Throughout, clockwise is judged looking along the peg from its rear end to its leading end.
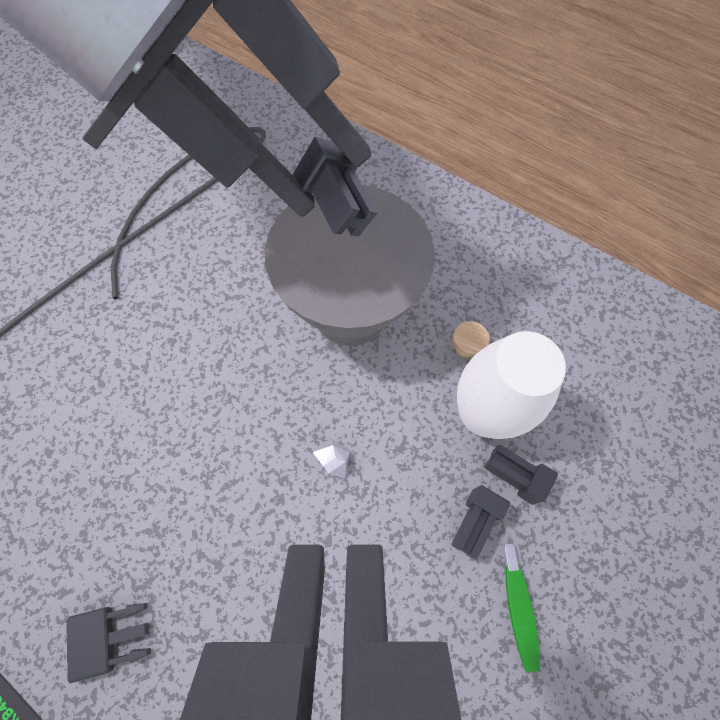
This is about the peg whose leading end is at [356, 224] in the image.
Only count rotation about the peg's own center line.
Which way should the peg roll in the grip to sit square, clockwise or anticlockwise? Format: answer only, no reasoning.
Anticlockwise
